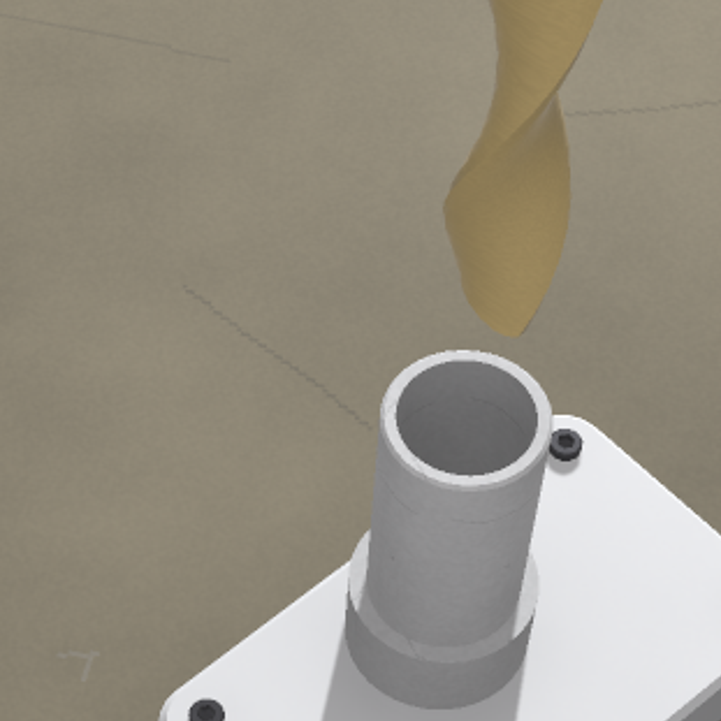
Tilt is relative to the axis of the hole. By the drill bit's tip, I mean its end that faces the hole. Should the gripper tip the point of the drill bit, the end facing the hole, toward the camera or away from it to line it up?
Away from it
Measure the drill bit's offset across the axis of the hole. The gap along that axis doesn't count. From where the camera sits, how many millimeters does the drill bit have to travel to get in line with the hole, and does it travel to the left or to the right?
1 mm, to the left
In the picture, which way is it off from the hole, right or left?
right
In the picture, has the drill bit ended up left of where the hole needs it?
No
